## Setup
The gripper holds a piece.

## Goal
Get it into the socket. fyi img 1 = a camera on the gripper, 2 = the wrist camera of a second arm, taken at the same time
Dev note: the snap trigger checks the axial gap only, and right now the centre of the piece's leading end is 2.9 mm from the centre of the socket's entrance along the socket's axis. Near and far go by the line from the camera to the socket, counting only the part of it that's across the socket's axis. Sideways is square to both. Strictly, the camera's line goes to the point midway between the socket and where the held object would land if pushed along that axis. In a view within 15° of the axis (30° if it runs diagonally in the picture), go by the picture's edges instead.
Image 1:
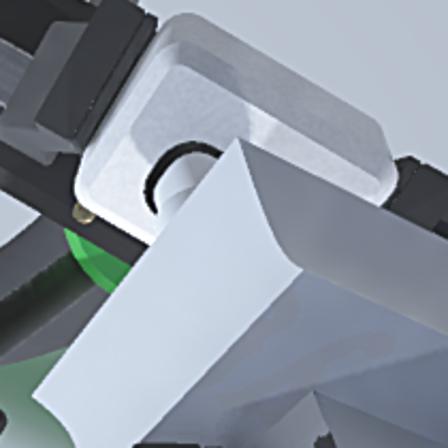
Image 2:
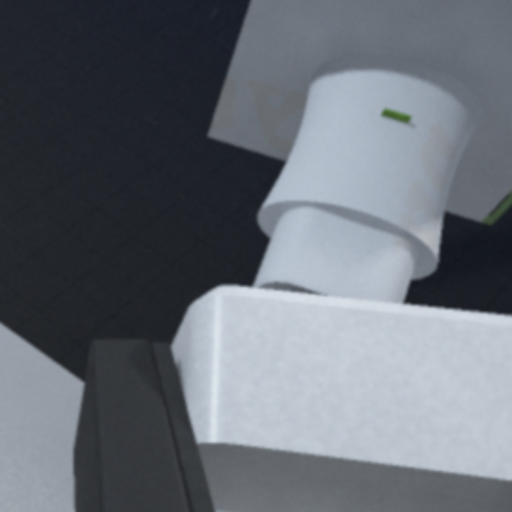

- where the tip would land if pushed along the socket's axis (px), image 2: [319, 339]
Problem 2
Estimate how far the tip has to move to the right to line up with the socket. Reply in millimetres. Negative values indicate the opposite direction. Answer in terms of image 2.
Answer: 1.5
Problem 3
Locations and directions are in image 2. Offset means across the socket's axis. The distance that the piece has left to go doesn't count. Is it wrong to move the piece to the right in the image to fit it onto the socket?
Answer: No
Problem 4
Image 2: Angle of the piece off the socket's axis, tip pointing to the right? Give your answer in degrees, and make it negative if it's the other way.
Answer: -16
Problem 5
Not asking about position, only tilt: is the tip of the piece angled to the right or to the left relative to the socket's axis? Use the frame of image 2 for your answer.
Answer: left
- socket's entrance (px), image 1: [209, 197]
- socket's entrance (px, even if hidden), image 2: [335, 335]
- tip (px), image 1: [209, 193]
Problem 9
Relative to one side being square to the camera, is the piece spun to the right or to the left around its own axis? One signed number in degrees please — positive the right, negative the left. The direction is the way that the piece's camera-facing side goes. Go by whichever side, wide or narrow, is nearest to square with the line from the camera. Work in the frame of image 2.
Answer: 9
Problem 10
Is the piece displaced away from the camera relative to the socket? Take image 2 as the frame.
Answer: Yes
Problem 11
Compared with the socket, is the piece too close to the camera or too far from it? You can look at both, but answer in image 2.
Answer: Too far
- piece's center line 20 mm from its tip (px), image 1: [249, 288]
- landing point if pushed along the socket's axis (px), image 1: [210, 184]
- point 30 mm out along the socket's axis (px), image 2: [330, 97]
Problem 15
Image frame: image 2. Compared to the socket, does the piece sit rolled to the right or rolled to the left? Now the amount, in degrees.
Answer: 1° left
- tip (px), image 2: [319, 314]
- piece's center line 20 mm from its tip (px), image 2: [370, 164]
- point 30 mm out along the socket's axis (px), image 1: [205, 311]
